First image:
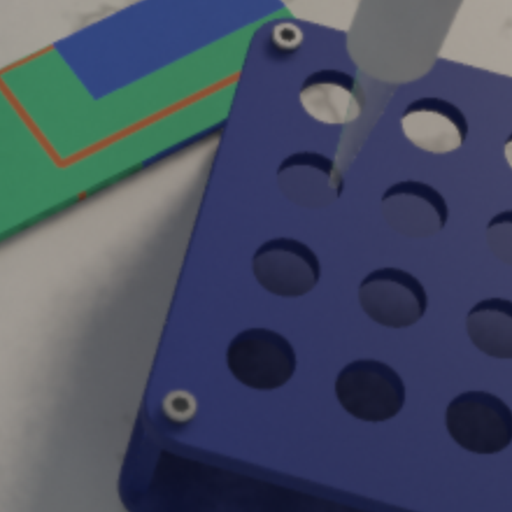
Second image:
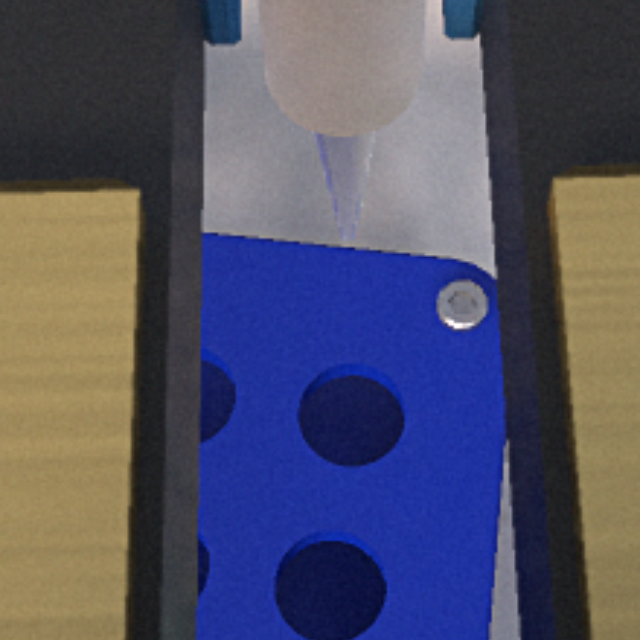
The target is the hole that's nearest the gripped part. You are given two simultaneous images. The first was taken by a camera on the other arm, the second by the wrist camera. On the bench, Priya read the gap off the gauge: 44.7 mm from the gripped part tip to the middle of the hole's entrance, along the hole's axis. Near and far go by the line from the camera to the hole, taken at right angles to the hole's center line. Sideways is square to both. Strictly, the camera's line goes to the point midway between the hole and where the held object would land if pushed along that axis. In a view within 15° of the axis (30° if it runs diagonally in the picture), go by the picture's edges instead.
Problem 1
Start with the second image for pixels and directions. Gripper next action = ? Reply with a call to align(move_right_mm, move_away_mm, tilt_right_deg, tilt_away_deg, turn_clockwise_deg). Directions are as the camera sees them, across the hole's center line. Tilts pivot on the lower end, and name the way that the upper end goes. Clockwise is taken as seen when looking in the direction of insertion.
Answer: align(-0.1, 0.7, 0, 0, 0)

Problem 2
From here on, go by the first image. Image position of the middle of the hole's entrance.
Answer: x=261, y=358

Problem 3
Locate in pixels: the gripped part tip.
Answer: x=333, y=184

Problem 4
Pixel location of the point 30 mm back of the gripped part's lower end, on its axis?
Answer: x=398, y=29

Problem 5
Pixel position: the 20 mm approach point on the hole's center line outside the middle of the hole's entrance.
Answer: x=290, y=289

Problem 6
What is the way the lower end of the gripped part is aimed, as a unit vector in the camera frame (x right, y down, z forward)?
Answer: [-0.04, 0.40, 0.92]

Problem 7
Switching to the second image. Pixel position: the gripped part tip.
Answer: x=347, y=234

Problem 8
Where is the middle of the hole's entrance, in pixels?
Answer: x=351, y=414

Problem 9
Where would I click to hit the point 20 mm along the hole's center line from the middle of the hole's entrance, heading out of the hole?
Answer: x=349, y=340

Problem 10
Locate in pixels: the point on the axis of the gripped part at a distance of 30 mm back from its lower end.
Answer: x=343, y=45

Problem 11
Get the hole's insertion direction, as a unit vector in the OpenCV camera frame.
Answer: [0.00, 0.50, 0.87]

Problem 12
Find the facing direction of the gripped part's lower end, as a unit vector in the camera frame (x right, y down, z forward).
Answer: [0.00, 0.49, 0.87]

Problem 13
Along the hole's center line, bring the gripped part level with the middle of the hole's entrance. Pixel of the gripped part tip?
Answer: x=353, y=420

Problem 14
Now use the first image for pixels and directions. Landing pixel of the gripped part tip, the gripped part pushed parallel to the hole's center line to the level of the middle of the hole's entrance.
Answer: x=261, y=354
